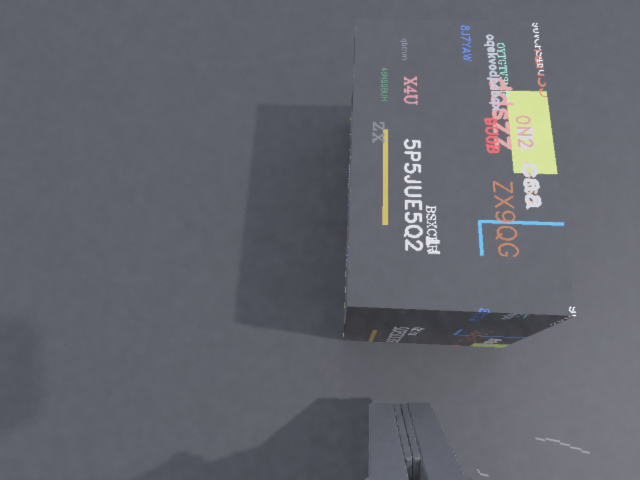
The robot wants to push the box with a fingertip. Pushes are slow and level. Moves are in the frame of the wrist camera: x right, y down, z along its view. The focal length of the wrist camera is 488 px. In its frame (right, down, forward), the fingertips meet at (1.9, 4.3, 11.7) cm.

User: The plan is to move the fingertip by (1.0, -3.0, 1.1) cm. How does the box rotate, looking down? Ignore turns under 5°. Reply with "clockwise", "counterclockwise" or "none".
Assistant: none
